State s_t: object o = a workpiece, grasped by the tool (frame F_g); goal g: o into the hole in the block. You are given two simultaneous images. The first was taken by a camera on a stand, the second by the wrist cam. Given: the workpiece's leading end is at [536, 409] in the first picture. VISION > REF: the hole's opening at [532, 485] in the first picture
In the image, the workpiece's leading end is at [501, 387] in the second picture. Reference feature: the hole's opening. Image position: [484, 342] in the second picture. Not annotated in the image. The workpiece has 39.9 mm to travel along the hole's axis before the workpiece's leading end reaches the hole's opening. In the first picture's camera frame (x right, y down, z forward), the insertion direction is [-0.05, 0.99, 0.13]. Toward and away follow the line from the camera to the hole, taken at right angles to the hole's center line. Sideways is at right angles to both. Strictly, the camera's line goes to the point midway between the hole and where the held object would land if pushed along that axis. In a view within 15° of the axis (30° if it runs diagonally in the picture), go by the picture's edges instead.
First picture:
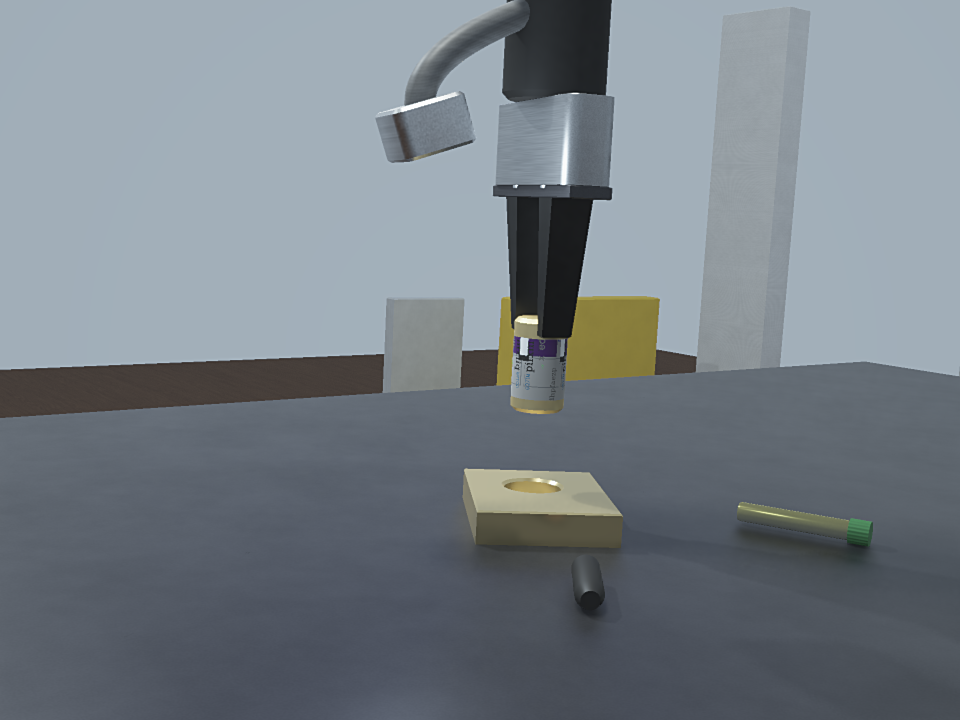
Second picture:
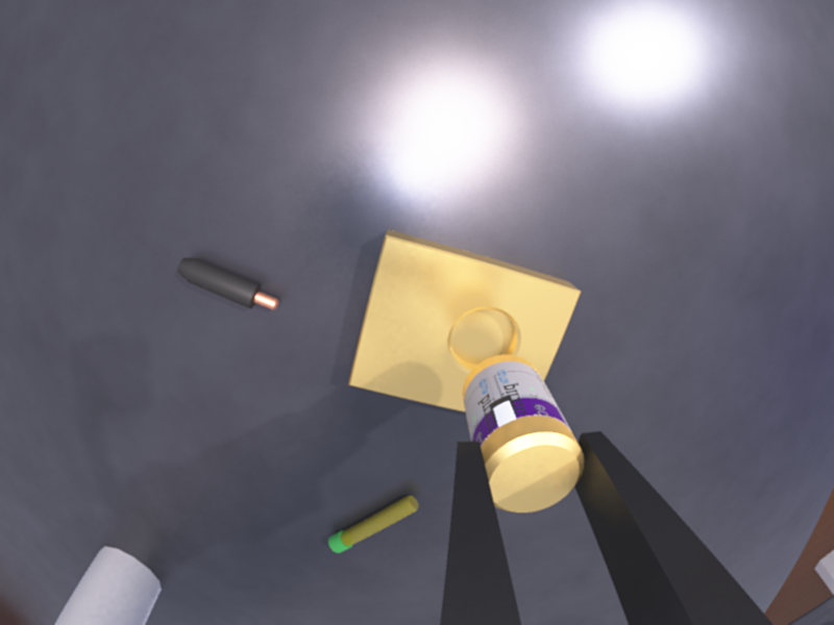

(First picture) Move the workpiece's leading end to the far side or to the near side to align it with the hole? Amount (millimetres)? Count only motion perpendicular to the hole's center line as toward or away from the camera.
0.6 mm to the far side
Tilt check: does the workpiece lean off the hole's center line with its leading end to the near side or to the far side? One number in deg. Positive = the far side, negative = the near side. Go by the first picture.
0
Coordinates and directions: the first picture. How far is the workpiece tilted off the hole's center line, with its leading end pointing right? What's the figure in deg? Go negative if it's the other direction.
0
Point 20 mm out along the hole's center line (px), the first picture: [534, 447]
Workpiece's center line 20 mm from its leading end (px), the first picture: [538, 371]
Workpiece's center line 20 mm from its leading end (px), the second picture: [513, 420]
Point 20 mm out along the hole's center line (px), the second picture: [492, 363]
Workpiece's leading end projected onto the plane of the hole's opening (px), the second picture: [483, 341]
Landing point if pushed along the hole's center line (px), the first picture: [532, 485]
